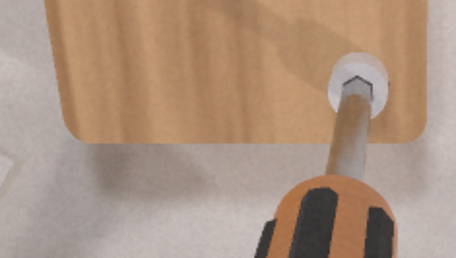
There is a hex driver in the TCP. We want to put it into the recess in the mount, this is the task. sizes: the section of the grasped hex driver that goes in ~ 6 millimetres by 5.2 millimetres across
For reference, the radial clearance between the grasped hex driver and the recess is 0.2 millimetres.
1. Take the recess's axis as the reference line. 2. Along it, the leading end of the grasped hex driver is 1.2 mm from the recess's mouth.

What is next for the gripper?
It's lined up and straight, so push it straight in.

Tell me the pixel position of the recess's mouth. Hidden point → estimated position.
(357, 92)

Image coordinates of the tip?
(357, 94)

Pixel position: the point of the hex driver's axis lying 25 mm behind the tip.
(350, 138)

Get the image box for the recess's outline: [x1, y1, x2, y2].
[342, 76, 373, 108]

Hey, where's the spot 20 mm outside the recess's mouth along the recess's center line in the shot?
(352, 126)

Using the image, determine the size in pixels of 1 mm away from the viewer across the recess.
5.3

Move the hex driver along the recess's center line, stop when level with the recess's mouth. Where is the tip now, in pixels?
(357, 92)

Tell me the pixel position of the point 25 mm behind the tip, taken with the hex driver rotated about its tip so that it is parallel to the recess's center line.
(350, 138)

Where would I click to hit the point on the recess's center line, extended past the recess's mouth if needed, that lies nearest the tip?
(357, 94)
